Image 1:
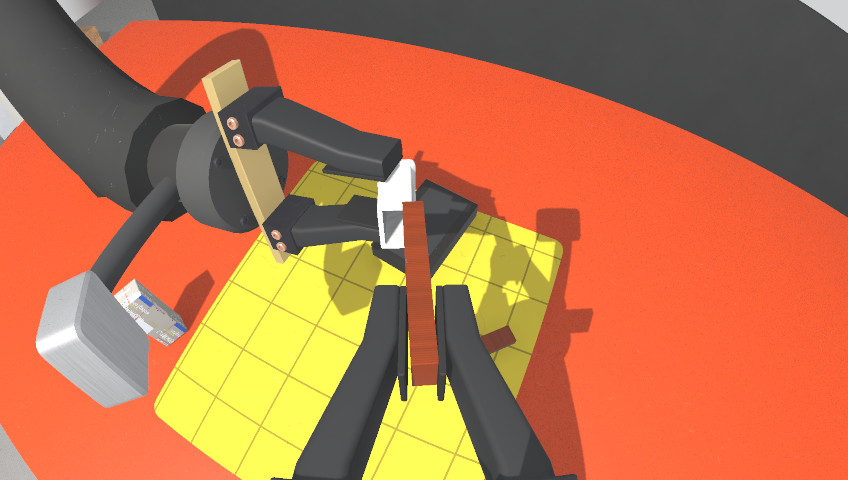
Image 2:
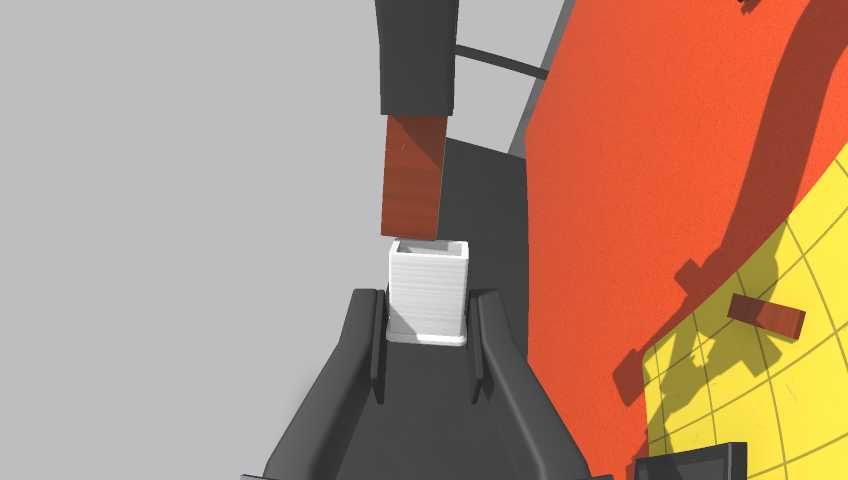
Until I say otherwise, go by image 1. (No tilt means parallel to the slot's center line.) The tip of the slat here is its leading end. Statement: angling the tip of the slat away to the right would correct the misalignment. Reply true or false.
true

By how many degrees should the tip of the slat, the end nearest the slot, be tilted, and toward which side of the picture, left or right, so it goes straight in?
2° to the right

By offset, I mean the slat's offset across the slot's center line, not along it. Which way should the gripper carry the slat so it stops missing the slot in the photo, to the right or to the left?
It should carry it to the left.

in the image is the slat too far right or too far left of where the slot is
too far right

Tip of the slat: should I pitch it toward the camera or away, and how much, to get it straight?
Away, 3°

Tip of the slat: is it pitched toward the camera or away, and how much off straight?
Toward, 3°

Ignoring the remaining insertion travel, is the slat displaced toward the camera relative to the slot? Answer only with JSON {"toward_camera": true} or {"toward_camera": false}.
{"toward_camera": true}

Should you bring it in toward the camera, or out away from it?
Out away from it
